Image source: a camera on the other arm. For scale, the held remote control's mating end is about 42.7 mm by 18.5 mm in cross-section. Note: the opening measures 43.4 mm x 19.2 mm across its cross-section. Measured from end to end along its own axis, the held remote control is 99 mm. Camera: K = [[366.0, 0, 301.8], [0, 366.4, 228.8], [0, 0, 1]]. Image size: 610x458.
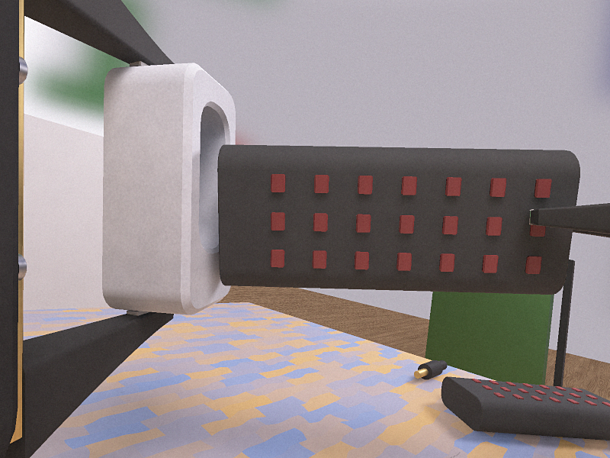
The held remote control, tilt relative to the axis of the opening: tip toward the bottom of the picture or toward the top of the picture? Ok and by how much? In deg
0°

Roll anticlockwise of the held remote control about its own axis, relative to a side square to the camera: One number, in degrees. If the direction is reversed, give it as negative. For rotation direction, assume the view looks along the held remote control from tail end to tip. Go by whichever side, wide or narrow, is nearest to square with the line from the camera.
7

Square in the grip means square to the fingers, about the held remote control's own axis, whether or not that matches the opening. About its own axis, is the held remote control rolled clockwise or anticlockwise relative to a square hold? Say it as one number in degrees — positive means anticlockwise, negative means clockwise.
8

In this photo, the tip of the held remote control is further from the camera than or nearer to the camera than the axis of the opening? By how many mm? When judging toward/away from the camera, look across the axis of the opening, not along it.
1.0 mm nearer

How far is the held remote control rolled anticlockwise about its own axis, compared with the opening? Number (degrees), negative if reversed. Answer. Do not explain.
8

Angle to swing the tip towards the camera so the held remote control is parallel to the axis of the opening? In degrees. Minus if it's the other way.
-9

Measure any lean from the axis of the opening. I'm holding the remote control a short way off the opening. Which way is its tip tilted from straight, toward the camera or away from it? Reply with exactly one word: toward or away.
toward

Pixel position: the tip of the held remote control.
(225, 215)

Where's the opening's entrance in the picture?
(215, 179)

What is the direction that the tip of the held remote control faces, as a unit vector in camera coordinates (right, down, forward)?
[-1.00, -0.02, 0.03]

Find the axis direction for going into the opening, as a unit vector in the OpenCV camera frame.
[-0.98, -0.03, 0.19]

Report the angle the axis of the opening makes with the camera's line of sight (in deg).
66

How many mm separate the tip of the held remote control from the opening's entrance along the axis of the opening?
3.7 mm

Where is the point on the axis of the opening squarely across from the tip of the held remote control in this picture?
(227, 179)

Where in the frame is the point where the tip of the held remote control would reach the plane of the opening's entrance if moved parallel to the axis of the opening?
(214, 215)
